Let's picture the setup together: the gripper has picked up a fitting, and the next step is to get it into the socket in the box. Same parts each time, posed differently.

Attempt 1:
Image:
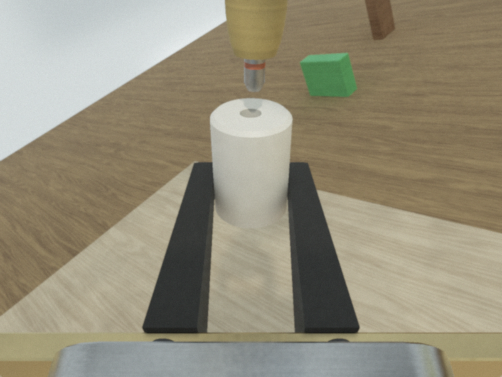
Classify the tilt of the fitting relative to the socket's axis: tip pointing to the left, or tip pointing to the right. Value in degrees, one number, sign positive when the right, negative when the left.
-1
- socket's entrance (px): (250, 112)
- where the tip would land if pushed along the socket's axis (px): (253, 119)
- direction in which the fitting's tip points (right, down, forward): [-0.02, 0.84, 0.55]

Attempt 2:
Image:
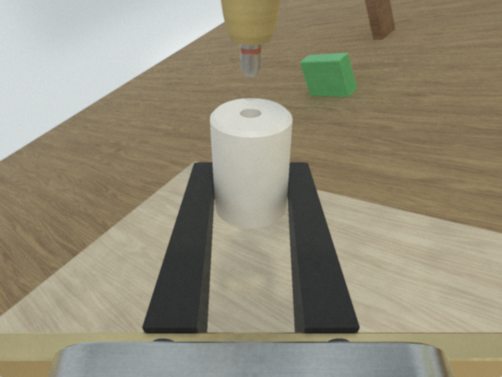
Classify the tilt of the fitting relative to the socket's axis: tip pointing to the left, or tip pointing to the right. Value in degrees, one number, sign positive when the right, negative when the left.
0
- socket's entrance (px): (250, 112)
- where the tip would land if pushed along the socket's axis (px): (250, 112)
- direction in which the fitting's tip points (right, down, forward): [0.00, 0.81, 0.58]

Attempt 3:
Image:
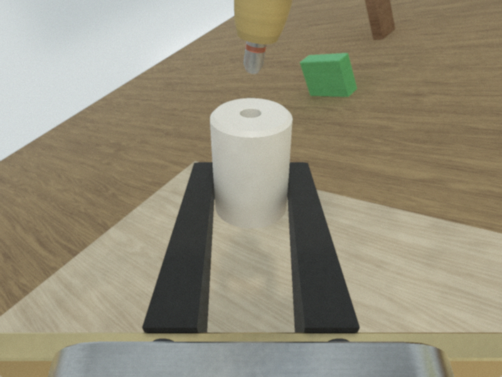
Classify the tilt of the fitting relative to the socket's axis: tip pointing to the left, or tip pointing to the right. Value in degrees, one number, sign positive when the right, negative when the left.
-8
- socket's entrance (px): (250, 112)
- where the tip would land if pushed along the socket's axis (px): (252, 107)
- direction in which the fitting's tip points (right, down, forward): [-0.14, 0.79, 0.60]

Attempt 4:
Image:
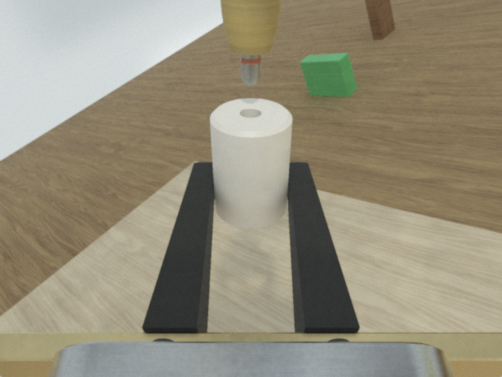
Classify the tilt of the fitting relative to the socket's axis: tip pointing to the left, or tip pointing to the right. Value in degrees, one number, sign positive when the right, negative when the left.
0
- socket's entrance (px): (250, 112)
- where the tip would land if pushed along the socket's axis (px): (250, 112)
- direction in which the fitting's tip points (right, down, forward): [0.00, 0.81, 0.58]

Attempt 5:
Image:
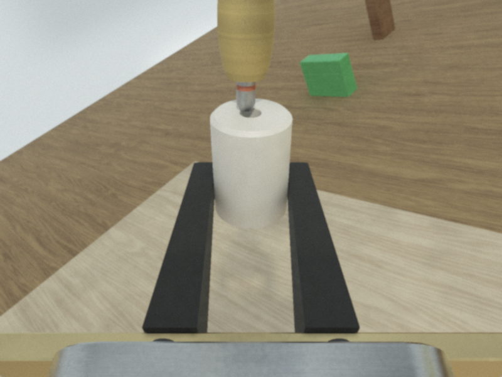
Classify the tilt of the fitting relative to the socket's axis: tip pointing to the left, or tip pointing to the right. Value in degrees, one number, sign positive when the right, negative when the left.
0
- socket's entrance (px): (250, 112)
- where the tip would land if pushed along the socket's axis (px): (245, 110)
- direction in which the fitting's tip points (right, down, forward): [-0.01, 0.86, 0.51]

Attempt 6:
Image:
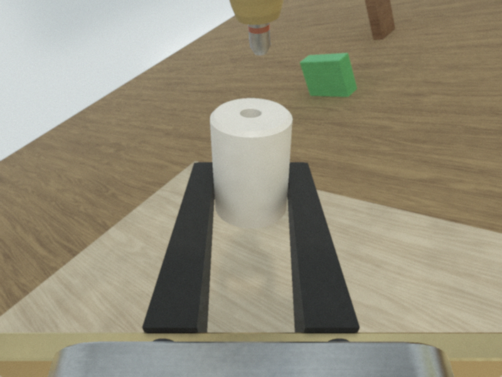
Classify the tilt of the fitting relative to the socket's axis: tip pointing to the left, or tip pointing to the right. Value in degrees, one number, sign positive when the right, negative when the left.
5
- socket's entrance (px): (250, 112)
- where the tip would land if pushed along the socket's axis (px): (259, 111)
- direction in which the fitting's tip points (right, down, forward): [0.09, 0.73, 0.67]

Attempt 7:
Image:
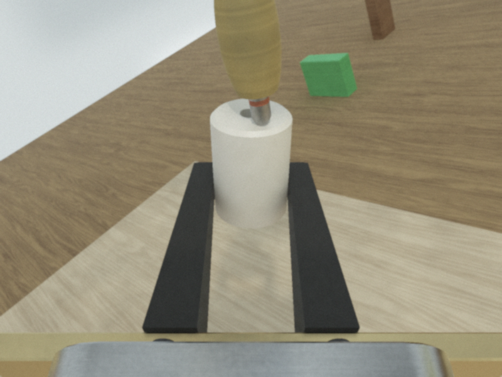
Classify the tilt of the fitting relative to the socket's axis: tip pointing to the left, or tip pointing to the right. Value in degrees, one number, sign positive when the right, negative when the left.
9
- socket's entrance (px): (250, 112)
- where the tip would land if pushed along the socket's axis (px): (262, 124)
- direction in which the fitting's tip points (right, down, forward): [0.16, 0.80, 0.58]

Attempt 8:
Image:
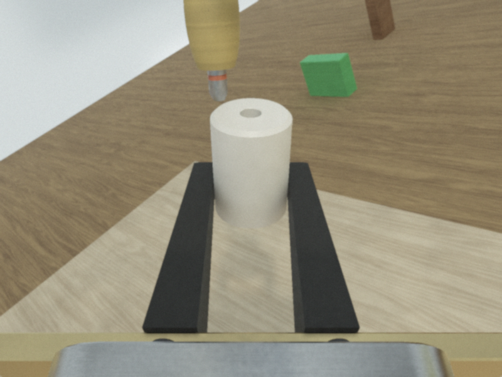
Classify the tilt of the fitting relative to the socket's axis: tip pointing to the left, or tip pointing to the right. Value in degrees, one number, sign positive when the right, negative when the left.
3
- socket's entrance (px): (250, 112)
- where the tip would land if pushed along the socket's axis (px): (219, 102)
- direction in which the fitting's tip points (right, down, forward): [0.05, 0.90, 0.44]
